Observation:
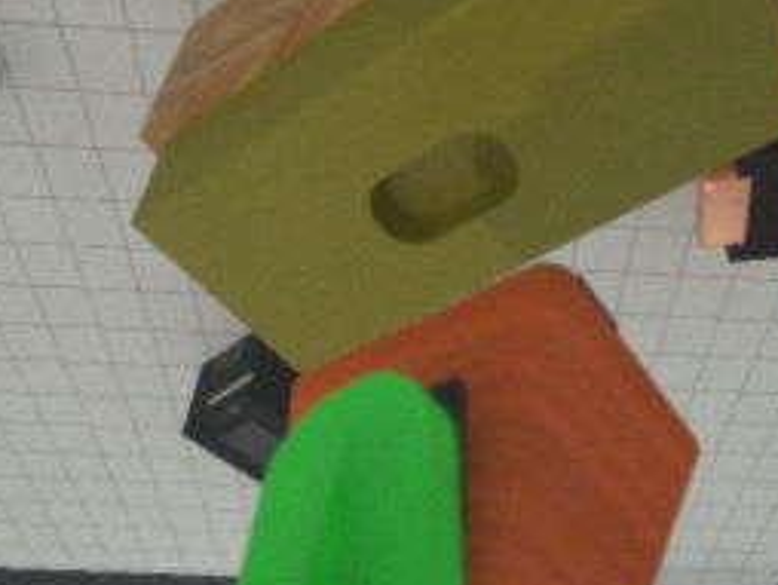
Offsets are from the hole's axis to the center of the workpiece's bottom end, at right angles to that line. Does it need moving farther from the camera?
No.

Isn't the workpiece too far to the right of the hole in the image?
Yes

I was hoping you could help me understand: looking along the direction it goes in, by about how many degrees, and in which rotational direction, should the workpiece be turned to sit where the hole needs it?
3° clockwise

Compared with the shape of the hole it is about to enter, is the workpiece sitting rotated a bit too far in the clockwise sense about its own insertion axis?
No

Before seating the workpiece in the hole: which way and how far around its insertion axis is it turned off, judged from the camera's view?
counterclockwise 3°

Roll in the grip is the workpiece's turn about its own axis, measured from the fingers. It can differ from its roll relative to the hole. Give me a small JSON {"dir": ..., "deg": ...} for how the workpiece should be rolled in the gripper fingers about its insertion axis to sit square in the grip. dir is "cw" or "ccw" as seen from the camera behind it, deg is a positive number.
{"dir": "cw", "deg": 3}

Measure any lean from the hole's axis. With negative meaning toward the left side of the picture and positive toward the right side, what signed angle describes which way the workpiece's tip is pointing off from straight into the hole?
+9°

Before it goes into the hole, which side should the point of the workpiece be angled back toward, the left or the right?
It should be angled back toward the left.
